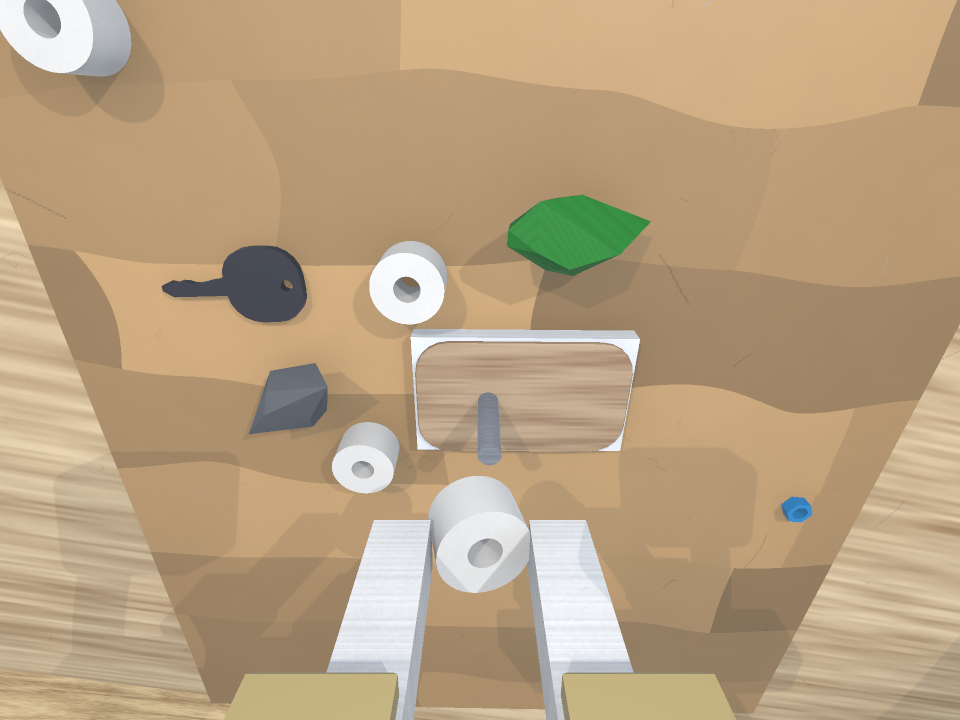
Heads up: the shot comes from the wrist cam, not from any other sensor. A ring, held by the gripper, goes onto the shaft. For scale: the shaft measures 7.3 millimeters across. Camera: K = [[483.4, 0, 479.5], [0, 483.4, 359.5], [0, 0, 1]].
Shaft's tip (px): (489, 455)
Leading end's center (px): (472, 513)
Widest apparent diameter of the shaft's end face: 24 px
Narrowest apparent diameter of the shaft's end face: 19 px
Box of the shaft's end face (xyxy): [477, 446, 501, 465]
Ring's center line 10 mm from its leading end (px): (480, 539)
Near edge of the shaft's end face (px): (489, 446)
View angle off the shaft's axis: 38.7°
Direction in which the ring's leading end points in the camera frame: [-0.22, -0.33, 0.92]
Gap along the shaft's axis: 2.29 cm
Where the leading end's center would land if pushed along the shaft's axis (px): (473, 457)

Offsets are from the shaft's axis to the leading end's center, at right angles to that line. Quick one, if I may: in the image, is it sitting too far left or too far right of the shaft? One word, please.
left

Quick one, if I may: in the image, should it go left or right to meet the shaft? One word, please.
right

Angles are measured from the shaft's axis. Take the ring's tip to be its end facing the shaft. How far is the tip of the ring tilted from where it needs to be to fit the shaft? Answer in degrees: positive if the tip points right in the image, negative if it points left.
-12.8°

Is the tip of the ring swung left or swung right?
It's swung left.

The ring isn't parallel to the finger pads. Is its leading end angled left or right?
Left

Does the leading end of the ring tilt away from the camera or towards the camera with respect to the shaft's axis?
Away

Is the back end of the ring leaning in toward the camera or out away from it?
toward
